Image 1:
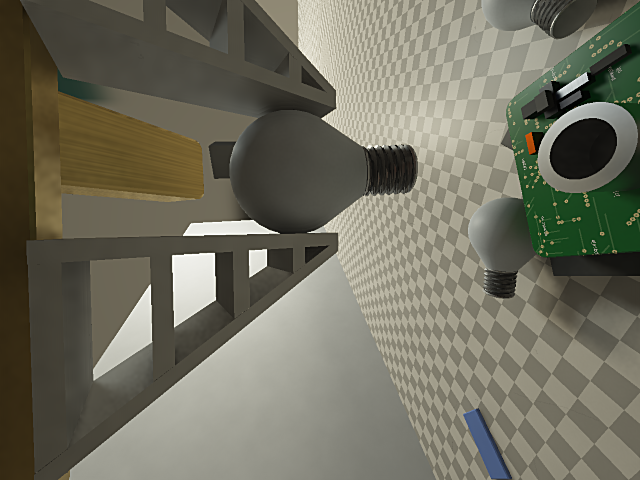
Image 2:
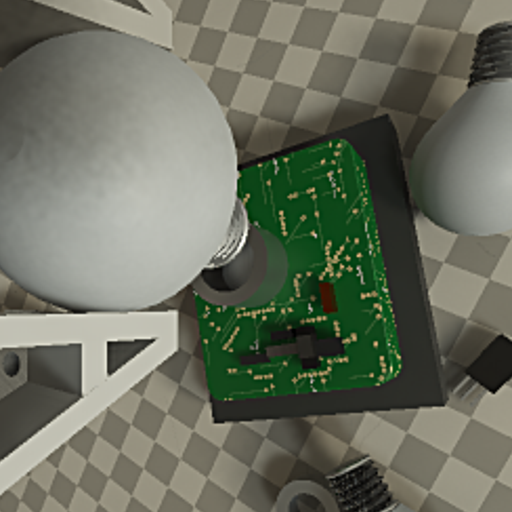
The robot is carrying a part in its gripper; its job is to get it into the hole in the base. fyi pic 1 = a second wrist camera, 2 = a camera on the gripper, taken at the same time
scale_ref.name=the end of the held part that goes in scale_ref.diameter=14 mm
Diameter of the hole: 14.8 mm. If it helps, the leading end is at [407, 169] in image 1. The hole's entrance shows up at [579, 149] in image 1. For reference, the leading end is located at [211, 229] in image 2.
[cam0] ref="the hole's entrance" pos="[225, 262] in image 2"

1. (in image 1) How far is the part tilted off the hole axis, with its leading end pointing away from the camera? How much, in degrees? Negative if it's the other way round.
-2
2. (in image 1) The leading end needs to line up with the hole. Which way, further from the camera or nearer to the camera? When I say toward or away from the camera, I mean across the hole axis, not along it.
nearer
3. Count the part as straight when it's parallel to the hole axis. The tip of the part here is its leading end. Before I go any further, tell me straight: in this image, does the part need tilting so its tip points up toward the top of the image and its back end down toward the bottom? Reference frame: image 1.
No
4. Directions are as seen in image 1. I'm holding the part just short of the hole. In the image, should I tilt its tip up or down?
Down
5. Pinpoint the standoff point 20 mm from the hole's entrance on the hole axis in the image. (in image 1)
[512, 150]
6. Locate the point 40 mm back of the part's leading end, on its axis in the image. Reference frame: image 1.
[263, 176]
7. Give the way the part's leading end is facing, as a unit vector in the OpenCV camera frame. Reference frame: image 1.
[0.99, -0.08, 0.14]
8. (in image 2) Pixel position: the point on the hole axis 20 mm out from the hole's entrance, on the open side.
[187, 252]
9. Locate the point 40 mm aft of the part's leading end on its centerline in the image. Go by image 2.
[61, 162]
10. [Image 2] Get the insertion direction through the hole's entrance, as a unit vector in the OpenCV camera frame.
[0.53, 0.02, 0.85]
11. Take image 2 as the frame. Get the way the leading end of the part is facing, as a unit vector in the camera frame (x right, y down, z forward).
[0.50, 0.04, 0.87]
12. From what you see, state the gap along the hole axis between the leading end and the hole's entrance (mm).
39 mm
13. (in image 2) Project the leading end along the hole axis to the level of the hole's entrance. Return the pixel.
[285, 255]
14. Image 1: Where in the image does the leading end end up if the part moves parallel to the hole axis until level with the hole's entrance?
[524, 166]
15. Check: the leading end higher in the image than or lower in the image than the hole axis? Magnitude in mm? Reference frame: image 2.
higher, 5 mm
